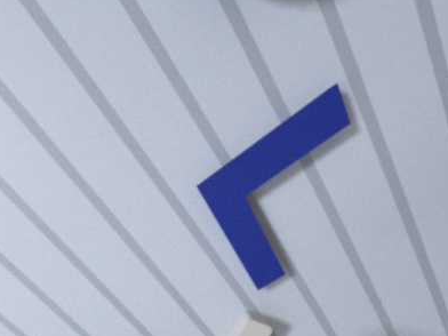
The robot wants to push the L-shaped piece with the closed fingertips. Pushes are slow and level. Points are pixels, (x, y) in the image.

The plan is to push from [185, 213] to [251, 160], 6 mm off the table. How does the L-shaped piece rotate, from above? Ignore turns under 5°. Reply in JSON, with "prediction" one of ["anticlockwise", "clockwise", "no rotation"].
{"prediction": "clockwise"}
